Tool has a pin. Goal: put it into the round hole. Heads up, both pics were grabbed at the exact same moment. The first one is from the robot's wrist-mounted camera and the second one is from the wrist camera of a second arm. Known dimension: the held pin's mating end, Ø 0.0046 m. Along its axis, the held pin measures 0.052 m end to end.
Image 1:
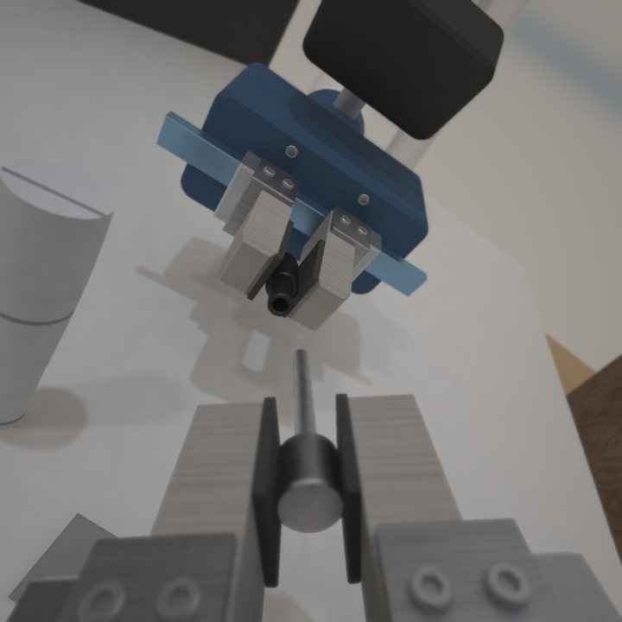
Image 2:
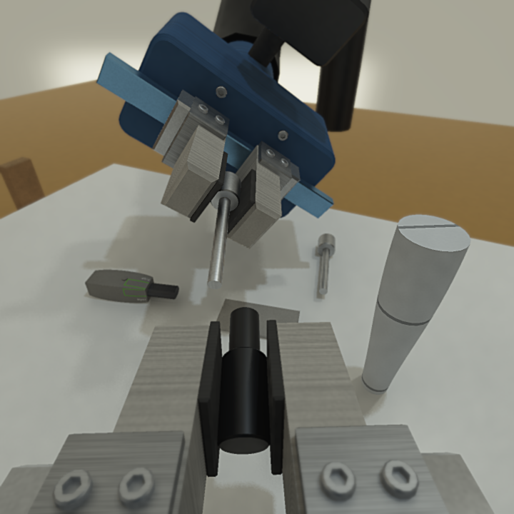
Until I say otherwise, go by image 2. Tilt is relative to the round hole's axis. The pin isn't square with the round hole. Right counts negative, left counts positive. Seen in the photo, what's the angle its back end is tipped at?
-2°
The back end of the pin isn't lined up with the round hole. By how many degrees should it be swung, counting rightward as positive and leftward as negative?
-2°
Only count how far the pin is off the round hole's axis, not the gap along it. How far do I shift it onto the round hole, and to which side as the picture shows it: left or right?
9 mm to the right
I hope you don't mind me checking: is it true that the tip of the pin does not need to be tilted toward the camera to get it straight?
No
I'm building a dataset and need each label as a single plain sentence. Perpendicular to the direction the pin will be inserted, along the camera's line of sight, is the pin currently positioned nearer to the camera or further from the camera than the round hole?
It is positioned further from the camera.
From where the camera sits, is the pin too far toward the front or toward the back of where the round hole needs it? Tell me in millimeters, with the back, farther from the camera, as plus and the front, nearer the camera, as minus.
+5 mm
